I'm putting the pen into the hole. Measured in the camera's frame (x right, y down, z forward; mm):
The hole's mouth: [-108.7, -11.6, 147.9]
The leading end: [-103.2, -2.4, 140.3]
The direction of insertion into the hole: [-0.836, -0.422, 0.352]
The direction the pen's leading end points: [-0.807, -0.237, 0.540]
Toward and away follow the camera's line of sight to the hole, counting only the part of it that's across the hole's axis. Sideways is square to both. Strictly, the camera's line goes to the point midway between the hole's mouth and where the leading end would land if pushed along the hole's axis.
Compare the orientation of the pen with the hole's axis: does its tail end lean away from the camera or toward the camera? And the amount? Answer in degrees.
Toward, 15 degrees

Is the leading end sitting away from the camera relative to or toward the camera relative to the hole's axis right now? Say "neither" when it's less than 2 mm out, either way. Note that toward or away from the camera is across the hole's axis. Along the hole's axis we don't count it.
neither

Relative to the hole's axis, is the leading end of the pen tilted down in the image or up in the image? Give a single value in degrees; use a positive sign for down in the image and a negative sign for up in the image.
3

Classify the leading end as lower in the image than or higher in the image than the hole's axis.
Lower
